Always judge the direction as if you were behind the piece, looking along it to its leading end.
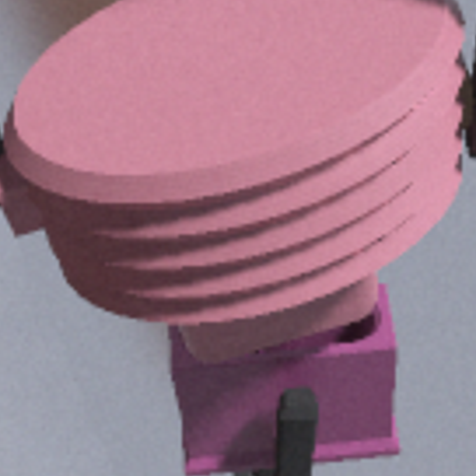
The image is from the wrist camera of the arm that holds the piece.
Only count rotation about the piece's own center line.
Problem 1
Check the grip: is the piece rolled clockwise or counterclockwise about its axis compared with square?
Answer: Counterclockwise
